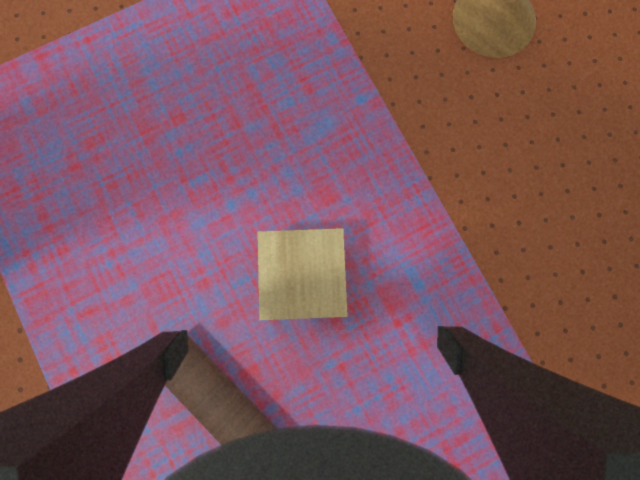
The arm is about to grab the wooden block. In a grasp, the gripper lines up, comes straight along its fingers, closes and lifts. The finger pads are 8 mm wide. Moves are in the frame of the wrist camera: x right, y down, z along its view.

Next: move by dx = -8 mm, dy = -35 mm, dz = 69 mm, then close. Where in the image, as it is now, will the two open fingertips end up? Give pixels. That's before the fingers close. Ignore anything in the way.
[212, 238] and [386, 235]

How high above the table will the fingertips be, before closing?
32 mm

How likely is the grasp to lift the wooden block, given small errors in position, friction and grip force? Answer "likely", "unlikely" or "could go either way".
likely

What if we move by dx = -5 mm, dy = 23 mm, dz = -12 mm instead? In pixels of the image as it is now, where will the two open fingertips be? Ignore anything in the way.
[161, 421] and [430, 416]

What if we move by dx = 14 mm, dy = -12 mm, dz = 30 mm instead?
[243, 293] and [452, 290]

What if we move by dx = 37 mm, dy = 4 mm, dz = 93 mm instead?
[305, 310] and [462, 307]

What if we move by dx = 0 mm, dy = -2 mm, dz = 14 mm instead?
[199, 328] and [428, 324]

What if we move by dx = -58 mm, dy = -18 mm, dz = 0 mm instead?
[16, 286] and [266, 282]

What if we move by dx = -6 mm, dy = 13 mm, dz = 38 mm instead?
[199, 353] and [400, 349]

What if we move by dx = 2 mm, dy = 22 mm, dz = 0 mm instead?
[195, 406] and [444, 401]
